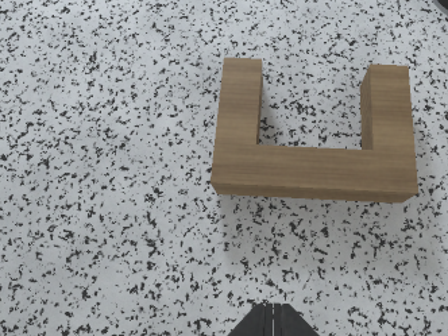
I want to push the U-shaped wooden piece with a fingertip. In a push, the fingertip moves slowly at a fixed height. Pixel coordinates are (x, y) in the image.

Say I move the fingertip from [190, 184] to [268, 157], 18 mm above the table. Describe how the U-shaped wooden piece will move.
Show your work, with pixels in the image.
In the image, it goes mostly right.
The center of mass is at [312, 142].
The push's line passes through the center of mass.
Pushing right, through the center of mass, slides it with almost no turn.
Answer: It slides along with almost no turn.
